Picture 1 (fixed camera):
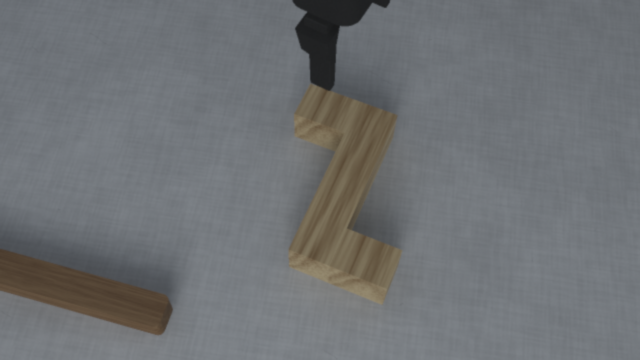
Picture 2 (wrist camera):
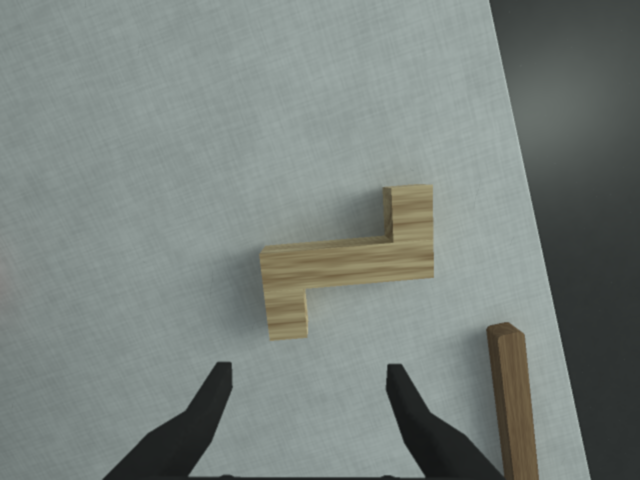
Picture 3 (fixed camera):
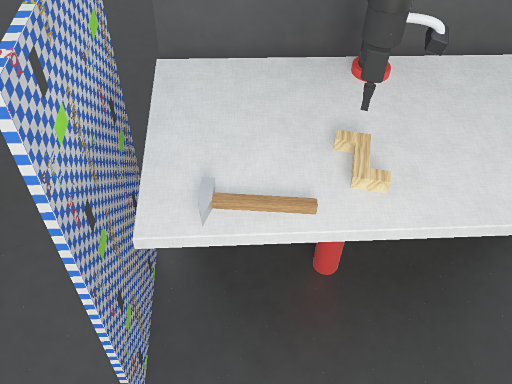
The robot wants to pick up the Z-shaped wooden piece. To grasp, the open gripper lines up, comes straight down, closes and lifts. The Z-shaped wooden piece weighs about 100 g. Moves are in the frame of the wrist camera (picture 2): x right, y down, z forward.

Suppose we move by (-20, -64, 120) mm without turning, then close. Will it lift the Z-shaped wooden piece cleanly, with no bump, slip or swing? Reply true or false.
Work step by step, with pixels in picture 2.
Open fingertips: (249, 226) and (328, 228)
Their height above the table: 6 mm
Way in: clear.
Between the pads: nothing. They close 4 mm to the side of it.
Answer: false
